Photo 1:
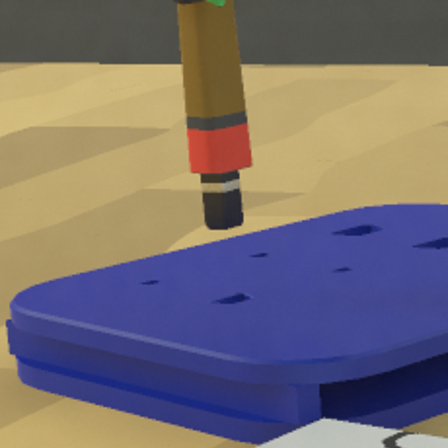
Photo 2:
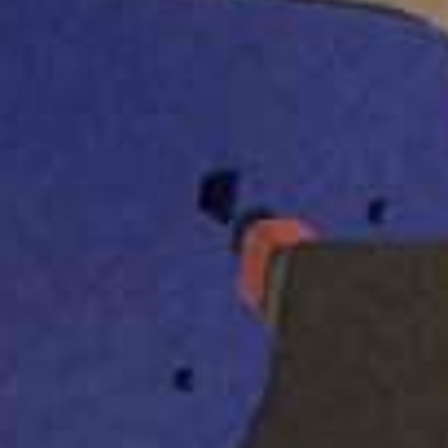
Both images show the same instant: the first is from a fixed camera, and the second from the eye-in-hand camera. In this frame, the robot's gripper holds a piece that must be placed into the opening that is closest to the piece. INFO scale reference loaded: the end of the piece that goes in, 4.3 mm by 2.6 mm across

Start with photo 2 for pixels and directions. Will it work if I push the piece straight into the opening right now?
No. Twist the piece 4.1 degrees clockwise, as seen from its back end. Then guide it straight in.
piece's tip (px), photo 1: (227, 226)
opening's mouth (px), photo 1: (233, 298)
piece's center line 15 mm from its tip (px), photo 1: (213, 86)
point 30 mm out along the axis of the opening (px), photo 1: (210, 19)
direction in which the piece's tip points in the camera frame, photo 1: [0.05, 0.95, 0.32]
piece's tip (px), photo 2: (246, 230)
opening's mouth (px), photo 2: (218, 196)
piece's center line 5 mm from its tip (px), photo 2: (267, 254)
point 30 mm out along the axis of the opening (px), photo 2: (347, 354)
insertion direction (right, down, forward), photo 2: [-0.37, -0.26, 0.89]
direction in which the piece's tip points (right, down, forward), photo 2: [-0.38, -0.24, 0.89]
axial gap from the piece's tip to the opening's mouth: 8 mm
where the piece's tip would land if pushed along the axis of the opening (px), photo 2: (218, 196)
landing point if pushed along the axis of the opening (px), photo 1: (233, 298)

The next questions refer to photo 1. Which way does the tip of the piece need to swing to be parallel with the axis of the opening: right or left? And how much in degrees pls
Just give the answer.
0.9 degrees left
